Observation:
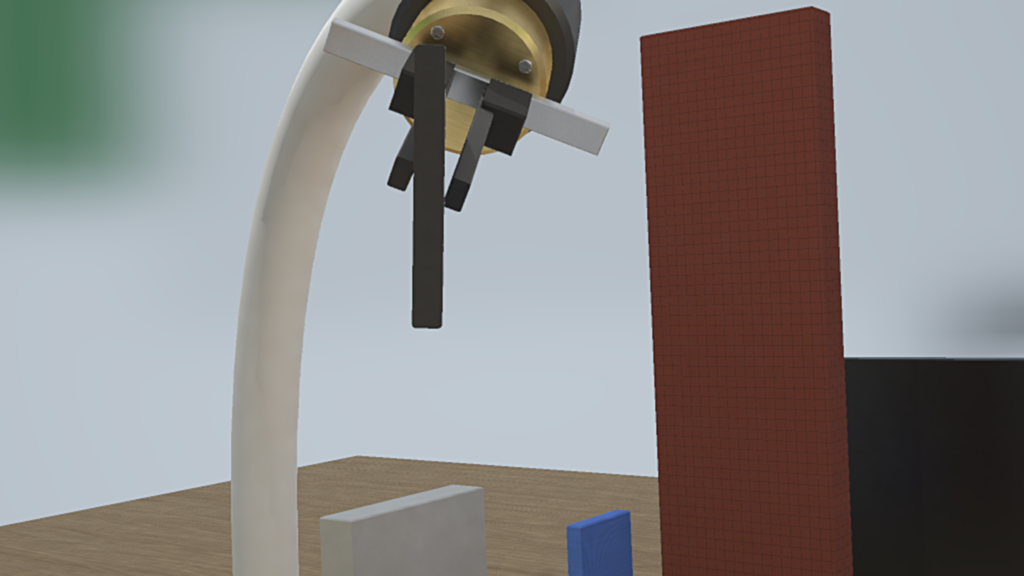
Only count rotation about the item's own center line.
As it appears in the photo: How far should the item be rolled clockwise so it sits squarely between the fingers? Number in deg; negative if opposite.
20
